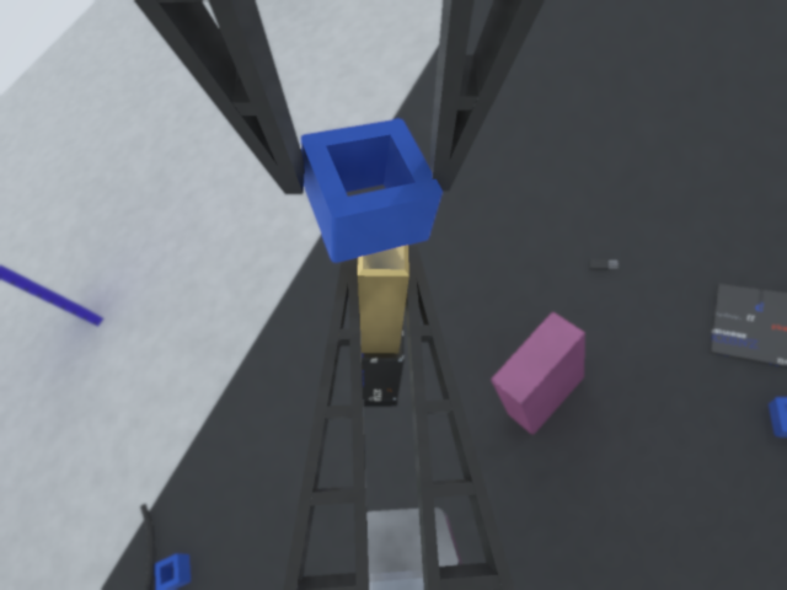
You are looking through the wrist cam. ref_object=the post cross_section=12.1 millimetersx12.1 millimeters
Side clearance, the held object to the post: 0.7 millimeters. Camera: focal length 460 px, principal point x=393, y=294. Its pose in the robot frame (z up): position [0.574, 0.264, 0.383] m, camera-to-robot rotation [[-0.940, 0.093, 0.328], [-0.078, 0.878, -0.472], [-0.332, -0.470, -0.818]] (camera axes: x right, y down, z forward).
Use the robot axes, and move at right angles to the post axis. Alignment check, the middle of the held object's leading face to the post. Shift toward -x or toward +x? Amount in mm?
4.0 mm -x
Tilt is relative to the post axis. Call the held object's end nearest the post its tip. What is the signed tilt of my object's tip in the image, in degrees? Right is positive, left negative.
-4°
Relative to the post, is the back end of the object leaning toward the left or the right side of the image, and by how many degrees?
Toward the right side, 4 degrees
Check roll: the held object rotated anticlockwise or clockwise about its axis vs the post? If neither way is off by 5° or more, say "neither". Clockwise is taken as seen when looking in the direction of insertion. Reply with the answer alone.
Anticlockwise
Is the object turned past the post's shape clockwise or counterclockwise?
counterclockwise
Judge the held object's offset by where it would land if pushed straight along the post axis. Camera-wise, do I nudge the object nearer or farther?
nearer
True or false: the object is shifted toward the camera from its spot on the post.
False
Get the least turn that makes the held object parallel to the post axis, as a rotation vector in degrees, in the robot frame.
[-1, 4, 0]
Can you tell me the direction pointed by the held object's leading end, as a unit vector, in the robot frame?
[0.44, 0.05, -0.90]
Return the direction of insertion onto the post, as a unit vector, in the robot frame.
[0.37, 0.03, -0.93]
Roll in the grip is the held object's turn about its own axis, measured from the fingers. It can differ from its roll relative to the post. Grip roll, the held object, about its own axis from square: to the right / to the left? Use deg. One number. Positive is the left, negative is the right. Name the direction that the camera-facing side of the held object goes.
-20
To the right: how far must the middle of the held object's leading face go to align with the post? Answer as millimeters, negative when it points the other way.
4.2
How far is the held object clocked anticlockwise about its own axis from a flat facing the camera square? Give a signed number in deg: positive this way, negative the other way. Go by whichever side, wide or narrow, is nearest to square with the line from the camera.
24
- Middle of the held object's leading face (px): x=365, y=212
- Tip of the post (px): x=383, y=252
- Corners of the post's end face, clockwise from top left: x=363, y=235, x=403, y=235, x=404, y=269, x=362, y=269
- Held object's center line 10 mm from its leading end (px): x=368, y=179
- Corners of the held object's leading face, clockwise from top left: x=303, y=186, x=393, y=168, x=430, y=240, x=332, y=264
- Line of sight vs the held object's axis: 40°
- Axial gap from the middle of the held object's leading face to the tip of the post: 12.6 mm
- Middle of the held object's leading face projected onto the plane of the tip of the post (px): x=366, y=247
